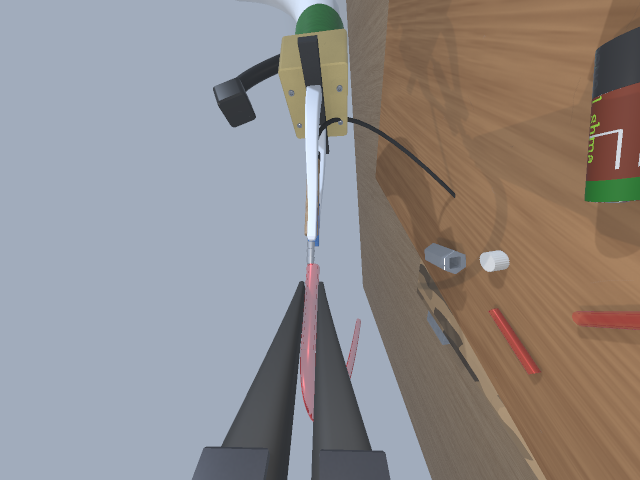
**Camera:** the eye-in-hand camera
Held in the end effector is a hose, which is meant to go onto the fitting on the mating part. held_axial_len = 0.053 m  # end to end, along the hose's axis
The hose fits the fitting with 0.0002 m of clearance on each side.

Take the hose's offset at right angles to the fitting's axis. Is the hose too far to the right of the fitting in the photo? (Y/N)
Y
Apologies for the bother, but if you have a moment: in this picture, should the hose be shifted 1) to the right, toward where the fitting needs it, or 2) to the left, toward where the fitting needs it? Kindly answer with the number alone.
2
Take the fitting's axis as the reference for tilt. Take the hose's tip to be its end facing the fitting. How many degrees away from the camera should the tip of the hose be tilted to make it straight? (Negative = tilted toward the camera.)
-10°
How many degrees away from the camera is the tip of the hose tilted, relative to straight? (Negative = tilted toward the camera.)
10°
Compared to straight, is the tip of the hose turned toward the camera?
No
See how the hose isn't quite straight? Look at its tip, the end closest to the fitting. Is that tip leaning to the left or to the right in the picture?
Right
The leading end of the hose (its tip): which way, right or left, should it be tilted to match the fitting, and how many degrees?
Left, 2°
